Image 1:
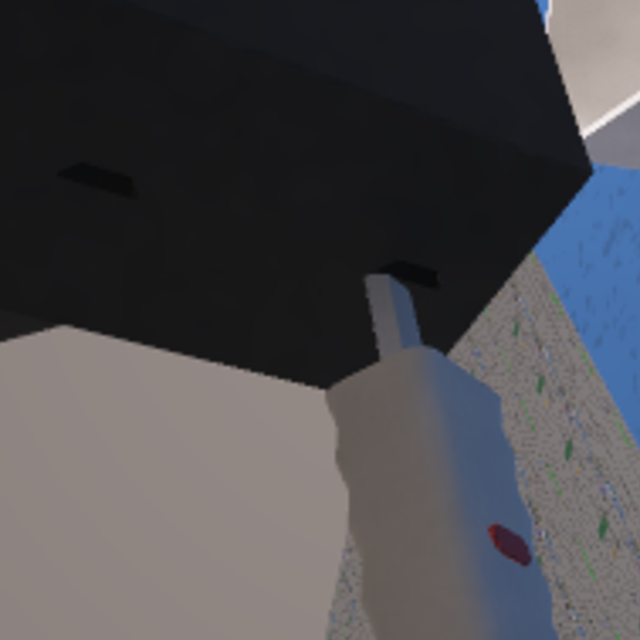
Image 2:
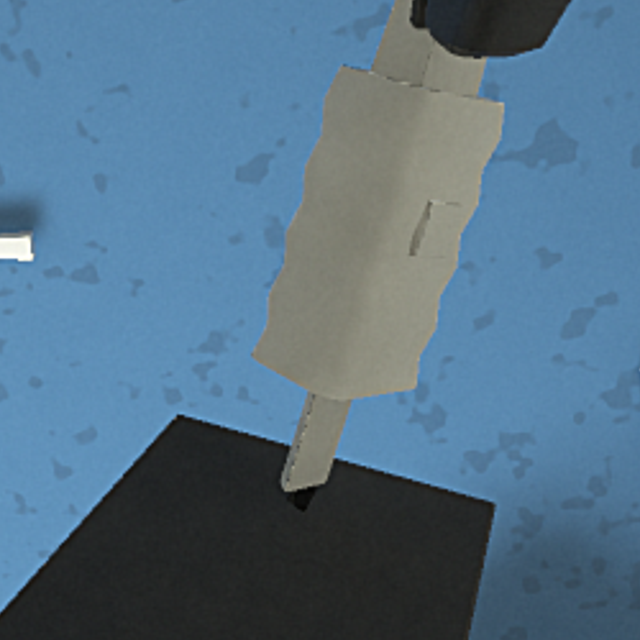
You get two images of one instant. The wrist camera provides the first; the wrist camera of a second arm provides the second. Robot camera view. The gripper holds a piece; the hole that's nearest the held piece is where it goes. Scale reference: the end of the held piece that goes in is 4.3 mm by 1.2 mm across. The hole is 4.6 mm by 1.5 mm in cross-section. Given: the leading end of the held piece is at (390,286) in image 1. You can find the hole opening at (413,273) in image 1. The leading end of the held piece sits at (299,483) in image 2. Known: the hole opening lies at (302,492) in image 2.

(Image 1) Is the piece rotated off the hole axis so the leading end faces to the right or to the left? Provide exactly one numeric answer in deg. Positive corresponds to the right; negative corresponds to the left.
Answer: -2
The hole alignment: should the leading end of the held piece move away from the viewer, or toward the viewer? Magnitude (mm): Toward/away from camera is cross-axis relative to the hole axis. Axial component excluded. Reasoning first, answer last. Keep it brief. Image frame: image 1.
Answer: Image 1: leading end at (390,286), hole at (413,273)
Image 2: leading end at (299,483), hole at (302,492)
Let g be the gap along the axis, d the offset away from image 1's camera, and s the offset to the right in image 1
s ≈ -1.5 mm
In image 1 it looks 0.5 mm out along the axis: 0.72 g + 0.69 d + 0.01 s = 0.5
In image 2 it looks -0.3 mm across the axis (right is positive): 0.89 d - 0.45 s = -0.3
Solving: g = 1.8 mm, d = -1.1 mm
=> Away, 1.1 mm
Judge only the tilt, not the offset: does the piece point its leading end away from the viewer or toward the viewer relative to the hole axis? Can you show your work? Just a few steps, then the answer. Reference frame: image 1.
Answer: Leading end at (390,286)
20 mm back along its center line: (457,594)
If it were straight, that would be at (436,570)
The difference has a component of 31.0 px away from the viewer
At about 10.56 px/mm, that's 31.0 / 10.56 = 2.9 mm
Its tail end leans asin(2.9 / 20) = 8° that way, so its leading end points toward the viewer
=> Toward
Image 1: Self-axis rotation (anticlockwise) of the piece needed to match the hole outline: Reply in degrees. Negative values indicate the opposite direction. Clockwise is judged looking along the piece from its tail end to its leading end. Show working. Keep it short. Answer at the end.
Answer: Across its leading end, its midline runs from (382,290) to (398,281)
Matched to the hole, that would run from (385,291) to (395,280)
So it's rolled about 27° clockwise
=> 27
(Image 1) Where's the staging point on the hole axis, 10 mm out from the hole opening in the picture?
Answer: (436,398)
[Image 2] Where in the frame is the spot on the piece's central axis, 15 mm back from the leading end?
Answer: (366,267)
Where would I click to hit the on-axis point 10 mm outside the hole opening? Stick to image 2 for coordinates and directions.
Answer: (327,358)
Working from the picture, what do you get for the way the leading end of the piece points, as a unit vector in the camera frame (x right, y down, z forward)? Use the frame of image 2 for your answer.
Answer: [-0.23, 0.92, 0.31]
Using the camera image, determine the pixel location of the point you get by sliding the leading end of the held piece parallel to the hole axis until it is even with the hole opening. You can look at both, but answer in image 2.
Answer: (295,506)
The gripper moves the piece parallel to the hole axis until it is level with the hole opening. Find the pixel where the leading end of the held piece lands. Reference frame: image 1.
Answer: (387,265)
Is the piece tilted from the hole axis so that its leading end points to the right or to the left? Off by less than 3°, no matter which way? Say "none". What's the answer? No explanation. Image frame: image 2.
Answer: Left
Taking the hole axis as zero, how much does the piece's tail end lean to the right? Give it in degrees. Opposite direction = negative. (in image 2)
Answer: 6
